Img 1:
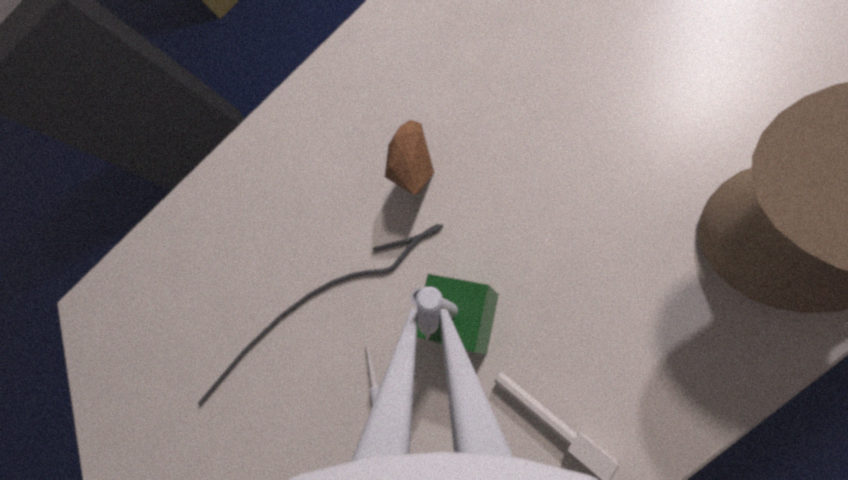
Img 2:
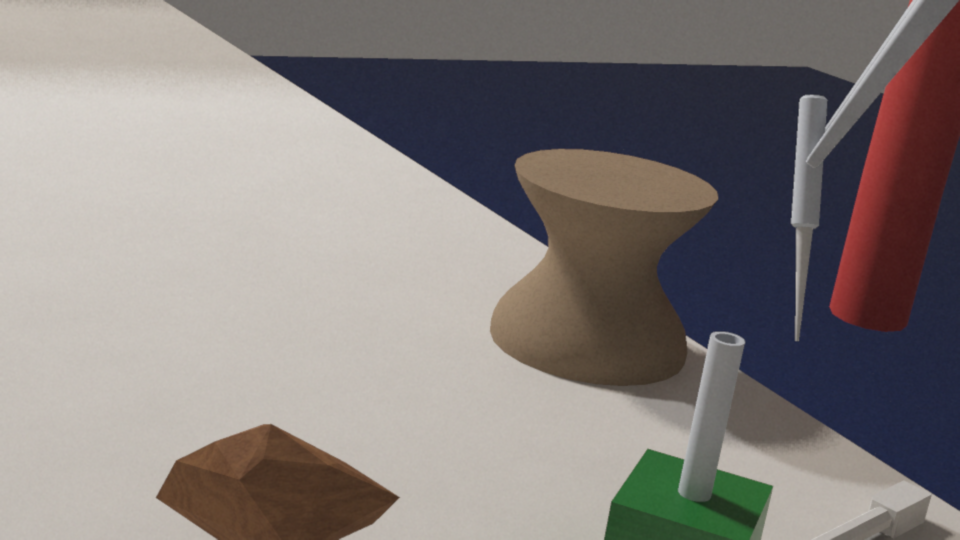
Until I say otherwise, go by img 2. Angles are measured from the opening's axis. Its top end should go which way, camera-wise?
Toward the camera.
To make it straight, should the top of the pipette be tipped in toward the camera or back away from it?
It should be tipped 20 degrees in toward the camera.
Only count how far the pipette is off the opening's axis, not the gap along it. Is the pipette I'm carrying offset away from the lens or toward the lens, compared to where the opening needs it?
It's offset away from the lens.
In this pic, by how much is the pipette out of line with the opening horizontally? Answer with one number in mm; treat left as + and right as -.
-22.4 mm
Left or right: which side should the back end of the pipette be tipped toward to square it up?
Right
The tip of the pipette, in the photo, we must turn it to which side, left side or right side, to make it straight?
left
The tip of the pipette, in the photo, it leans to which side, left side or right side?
right
